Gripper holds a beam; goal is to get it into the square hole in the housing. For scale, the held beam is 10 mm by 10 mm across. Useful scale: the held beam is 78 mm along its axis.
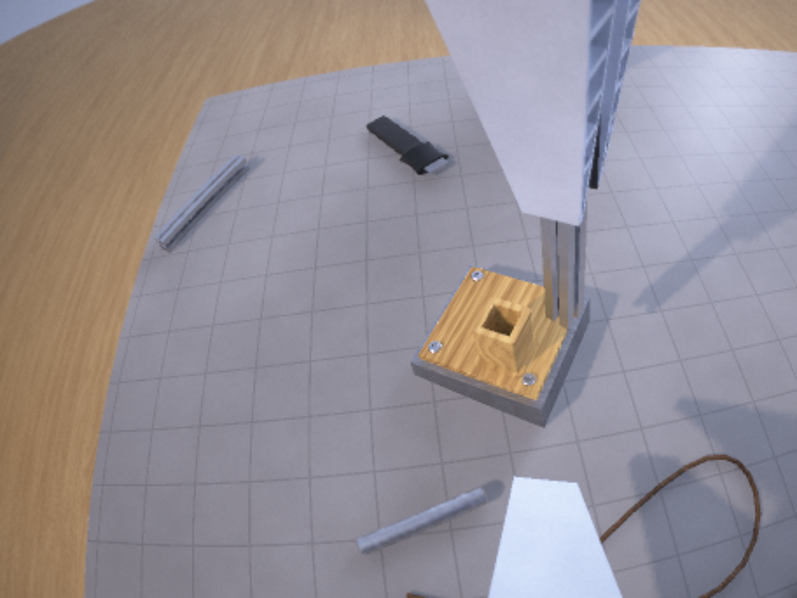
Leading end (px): [564, 314]
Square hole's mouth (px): [501, 319]
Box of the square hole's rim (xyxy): [481, 303, 521, 335]
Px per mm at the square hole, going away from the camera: 2.2
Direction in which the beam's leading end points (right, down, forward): [0.08, 0.63, 0.78]
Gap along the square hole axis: 0.02 cm
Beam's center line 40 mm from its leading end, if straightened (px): [563, 238]
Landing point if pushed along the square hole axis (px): [564, 314]
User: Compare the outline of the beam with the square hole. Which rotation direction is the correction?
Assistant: Counterclockwise
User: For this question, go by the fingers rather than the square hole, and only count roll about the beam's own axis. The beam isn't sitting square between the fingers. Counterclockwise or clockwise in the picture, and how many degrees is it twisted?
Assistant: Clockwise, 16°
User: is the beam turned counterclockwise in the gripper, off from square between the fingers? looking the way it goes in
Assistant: no
